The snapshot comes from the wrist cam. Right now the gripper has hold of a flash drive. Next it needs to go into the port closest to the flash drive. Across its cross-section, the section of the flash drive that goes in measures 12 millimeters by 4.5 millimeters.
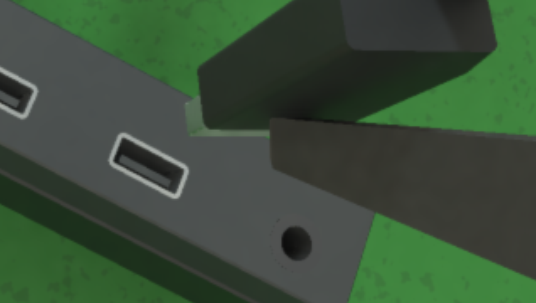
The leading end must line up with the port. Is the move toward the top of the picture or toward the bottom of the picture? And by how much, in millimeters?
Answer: Down, 3.2 mm

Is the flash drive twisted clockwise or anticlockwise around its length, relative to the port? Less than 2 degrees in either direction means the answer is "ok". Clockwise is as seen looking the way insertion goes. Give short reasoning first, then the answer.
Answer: Across its leading end, its midline runs from [225, 104] to [229, 136]
Matched to the port, that would run from [232, 105] to [222, 134]
So it's rolled about 26° anticlockwise
So: Anticlockwise

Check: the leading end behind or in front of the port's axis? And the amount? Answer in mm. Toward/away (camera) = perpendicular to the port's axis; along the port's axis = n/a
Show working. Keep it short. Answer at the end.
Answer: Leading end at [227, 120], port at [148, 165]
Gap along the axis ≈ 35.7 mm
Pushed straight in, it lands at [120, 153]
Its miss has a component of 23.1 px toward the viewer
Scale that way ≈ 5.5 px/mm
Offset = 23.1 / 5.5 = 4.2 mm
So: In front, 4.2 mm

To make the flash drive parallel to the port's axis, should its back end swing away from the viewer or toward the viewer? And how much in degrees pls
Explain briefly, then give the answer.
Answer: If it were straight, the flash drive would be seen about 30° from end-on
It's seen about 28° from end-on
Its back end leans 30 - 28 = 2° toward the viewer, so its leading end points away from the viewer
So: Away, 2 degrees
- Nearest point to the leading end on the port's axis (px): [261, 135]
